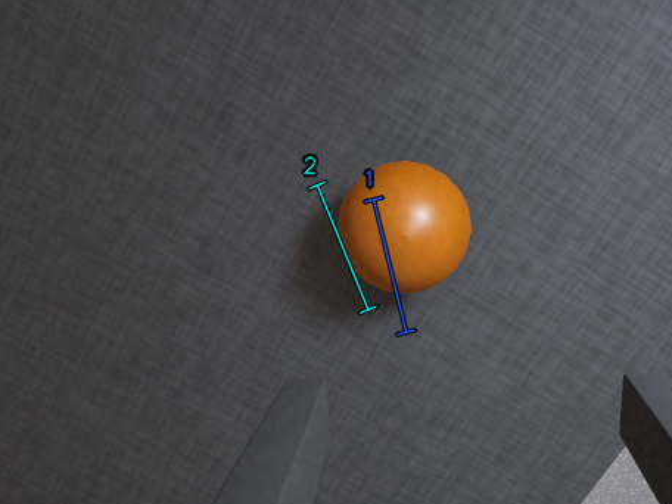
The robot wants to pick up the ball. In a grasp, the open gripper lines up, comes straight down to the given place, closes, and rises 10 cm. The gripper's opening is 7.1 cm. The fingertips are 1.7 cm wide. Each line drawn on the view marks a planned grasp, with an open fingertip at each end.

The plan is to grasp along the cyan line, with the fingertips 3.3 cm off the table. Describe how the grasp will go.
It slips out as the fingers close.
